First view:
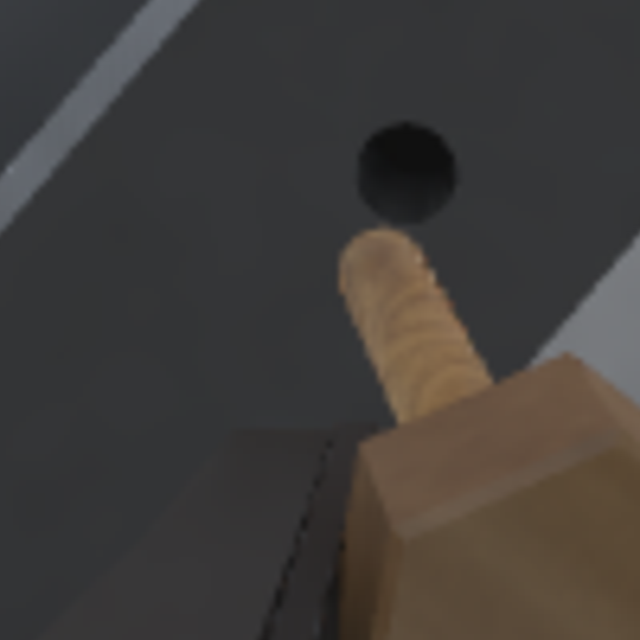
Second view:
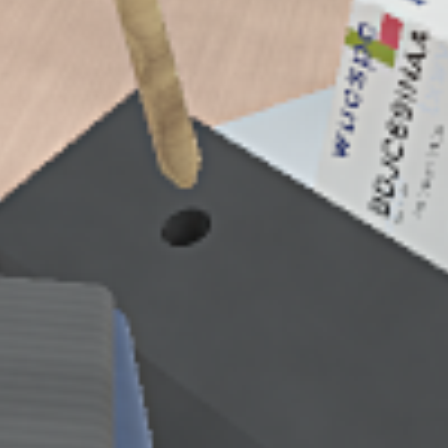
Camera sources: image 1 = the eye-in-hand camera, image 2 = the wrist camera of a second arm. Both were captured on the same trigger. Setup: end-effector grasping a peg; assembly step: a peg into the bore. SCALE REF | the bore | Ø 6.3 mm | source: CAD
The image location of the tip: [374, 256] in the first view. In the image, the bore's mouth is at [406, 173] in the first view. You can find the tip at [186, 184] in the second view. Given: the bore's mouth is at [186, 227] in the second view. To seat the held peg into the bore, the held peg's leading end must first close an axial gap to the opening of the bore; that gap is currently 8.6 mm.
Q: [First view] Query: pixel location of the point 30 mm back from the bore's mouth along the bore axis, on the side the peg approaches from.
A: [353, 327]

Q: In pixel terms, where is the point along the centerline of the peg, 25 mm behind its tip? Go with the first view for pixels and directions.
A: [444, 400]

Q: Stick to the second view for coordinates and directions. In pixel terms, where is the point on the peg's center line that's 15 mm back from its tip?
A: [156, 75]

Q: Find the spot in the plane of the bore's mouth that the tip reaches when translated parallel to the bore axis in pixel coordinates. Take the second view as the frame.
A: [205, 232]

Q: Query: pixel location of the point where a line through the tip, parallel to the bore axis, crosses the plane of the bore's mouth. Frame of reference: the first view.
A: [388, 216]

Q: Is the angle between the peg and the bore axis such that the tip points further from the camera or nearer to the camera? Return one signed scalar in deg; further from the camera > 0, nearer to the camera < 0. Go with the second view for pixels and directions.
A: -12

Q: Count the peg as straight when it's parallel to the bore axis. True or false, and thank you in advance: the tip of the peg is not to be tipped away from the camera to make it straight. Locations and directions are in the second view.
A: False

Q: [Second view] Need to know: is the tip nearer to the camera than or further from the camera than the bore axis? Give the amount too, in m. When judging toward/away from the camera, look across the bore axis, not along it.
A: 0.0021 m nearer

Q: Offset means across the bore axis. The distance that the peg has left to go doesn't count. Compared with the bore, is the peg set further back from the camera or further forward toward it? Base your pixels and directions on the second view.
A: Further forward

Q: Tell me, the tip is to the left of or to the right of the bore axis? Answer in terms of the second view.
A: Right

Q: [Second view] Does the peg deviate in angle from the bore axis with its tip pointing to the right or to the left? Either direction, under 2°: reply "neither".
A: Left

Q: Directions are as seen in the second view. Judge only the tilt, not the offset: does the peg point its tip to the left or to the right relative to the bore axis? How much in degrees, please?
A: 6° left

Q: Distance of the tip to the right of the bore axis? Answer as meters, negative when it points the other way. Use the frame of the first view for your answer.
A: -0.0002
